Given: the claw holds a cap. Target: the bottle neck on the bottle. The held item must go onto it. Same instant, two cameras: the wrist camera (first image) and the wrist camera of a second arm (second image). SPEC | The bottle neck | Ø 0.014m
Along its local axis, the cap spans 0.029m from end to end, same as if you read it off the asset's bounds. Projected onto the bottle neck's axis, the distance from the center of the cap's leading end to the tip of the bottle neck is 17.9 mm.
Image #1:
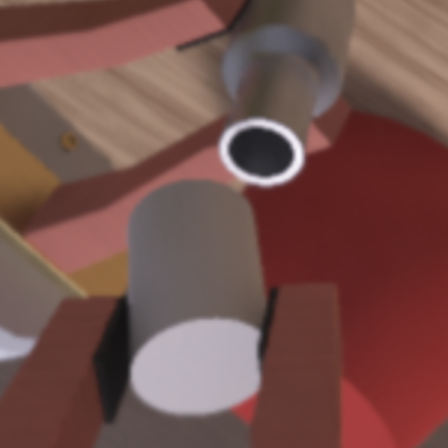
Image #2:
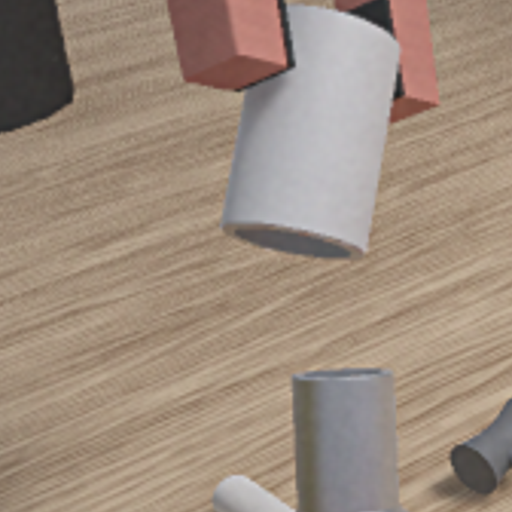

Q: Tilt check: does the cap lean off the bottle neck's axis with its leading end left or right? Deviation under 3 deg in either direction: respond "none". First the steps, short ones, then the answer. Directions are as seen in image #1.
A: Leading end at [191, 223]
20 mm back along its center line: [199, 319]
If it were straight, that would be at [160, 320]
The difference has a component of 37.3 px right
At about 7.22 px/mm, that's 37.3 / 7.22 = 5.2 mm
Its back end leans asin(5.2 / 20) = 15° that way, so its leading end points left
So: left
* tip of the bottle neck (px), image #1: [261, 152]
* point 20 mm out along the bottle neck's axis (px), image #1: [239, 234]
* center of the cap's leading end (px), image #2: [293, 243]
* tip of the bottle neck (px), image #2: [343, 372]
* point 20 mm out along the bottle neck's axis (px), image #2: [336, 227]
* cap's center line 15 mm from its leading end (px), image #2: [313, 134]
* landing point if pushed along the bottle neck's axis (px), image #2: [299, 378]
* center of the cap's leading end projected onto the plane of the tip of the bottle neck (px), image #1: [214, 151]

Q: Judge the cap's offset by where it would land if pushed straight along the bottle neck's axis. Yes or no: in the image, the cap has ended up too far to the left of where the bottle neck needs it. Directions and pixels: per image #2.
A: Yes

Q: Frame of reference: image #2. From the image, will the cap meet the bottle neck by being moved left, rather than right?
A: No

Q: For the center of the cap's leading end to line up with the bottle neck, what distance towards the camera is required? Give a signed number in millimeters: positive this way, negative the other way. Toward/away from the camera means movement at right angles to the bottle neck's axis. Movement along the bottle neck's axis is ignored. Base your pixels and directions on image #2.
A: -5.4
